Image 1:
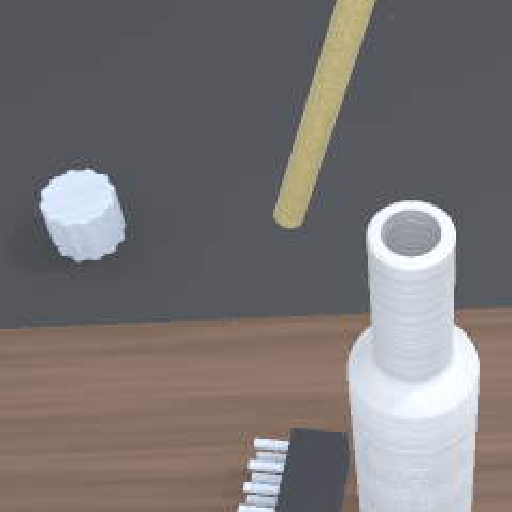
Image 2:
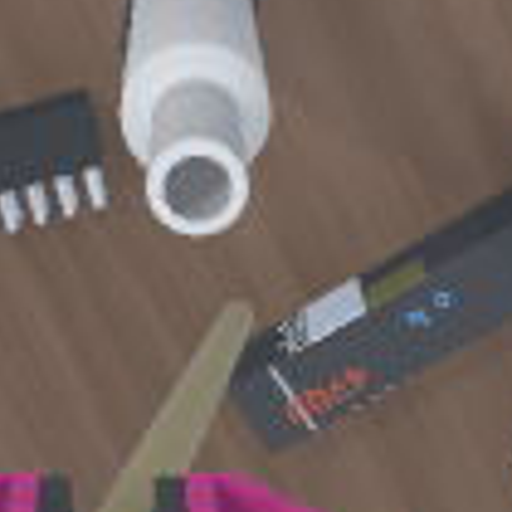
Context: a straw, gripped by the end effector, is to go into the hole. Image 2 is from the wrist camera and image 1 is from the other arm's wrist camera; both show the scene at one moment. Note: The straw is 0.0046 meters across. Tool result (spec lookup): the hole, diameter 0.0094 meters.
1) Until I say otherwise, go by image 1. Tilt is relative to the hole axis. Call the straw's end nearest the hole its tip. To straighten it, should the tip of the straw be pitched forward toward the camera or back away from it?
The tip should be pitched forward toward the camera.

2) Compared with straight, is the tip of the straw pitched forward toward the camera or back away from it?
The tip is pitched back away from the camera.

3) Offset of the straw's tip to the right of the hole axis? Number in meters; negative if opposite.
-0.0186

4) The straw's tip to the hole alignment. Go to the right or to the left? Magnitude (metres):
0.0186 m right

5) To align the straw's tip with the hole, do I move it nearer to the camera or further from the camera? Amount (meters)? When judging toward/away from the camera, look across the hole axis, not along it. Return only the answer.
0.0037 m nearer

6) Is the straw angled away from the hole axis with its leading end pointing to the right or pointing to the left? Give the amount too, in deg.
16° left

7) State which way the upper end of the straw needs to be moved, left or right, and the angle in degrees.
Left, 16 degrees

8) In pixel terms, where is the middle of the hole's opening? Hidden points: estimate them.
(411, 232)

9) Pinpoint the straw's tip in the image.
(288, 216)

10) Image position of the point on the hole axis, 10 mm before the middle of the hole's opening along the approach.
(410, 188)

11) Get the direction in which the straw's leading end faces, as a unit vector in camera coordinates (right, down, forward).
[-0.27, 0.50, 0.82]

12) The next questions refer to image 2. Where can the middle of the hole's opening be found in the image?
(197, 189)

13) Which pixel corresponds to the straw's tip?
(238, 317)

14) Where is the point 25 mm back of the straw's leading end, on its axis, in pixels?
(223, 344)

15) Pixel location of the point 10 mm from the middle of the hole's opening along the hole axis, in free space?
(198, 213)

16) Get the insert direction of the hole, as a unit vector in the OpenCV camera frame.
[0.04, -0.35, 0.94]

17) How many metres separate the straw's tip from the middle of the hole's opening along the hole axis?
0.0016 m

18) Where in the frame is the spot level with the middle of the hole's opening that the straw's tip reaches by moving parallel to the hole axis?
(237, 312)

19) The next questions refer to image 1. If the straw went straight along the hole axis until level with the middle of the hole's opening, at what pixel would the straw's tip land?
(289, 223)

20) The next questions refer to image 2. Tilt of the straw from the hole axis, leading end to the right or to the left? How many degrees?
5° right
